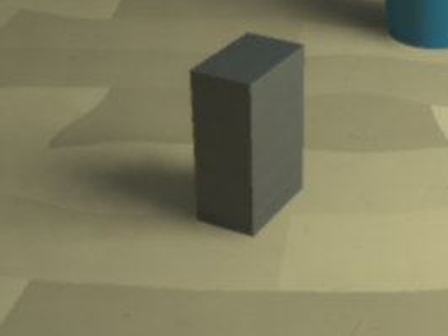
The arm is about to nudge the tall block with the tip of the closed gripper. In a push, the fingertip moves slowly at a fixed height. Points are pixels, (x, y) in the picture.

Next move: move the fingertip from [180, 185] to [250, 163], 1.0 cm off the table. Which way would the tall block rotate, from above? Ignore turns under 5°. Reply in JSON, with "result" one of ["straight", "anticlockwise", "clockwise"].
{"result": "clockwise"}
